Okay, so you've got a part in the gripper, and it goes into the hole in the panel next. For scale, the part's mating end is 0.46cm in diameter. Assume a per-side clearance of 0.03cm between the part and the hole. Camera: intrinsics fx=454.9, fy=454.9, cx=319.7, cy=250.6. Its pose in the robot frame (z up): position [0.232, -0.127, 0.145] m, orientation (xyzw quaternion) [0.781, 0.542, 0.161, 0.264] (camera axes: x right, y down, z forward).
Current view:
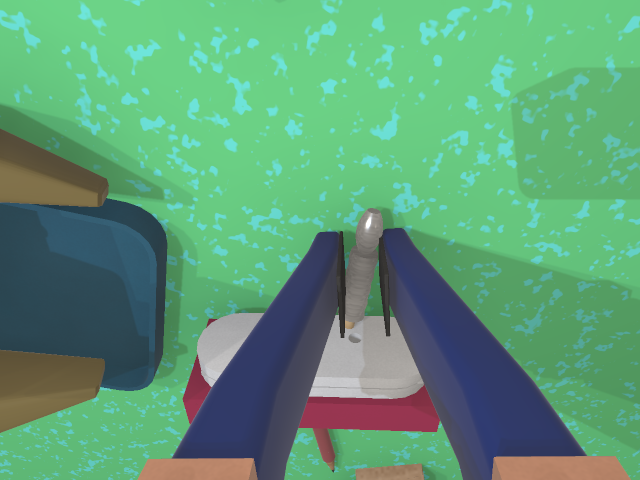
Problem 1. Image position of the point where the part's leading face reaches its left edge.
(342, 324)
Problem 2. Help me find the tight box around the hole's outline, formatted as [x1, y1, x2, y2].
[348, 333, 361, 343]
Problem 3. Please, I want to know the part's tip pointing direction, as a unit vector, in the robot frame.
[0.87, -0.48, 0.11]
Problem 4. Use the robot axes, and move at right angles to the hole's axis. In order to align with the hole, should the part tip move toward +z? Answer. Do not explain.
Yes
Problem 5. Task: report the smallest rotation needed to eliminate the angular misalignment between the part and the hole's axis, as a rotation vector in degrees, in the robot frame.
[2, 6, 8]
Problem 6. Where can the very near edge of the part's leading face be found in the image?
(348, 329)
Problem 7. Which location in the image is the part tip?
(348, 325)
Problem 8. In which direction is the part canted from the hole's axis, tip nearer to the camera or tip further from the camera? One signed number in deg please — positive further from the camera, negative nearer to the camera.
-7
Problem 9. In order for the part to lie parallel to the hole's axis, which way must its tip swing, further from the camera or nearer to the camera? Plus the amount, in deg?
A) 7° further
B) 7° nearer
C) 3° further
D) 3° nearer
A
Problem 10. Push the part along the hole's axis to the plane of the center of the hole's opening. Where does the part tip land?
(348, 326)
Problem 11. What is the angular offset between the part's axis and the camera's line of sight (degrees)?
52
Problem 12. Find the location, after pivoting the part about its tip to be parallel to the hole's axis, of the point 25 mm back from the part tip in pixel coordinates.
(350, 277)
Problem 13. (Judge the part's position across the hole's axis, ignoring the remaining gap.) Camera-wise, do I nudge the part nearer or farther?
nearer
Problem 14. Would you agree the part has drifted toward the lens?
No
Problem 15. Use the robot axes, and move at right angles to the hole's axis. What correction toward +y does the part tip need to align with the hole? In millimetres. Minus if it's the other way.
2.4
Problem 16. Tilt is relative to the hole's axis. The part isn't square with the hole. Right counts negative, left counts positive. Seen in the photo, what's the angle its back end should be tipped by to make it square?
8°
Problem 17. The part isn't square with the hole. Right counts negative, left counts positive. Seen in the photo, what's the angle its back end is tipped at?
-8°
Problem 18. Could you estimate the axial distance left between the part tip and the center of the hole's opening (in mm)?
0.5
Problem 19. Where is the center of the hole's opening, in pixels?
(355, 338)
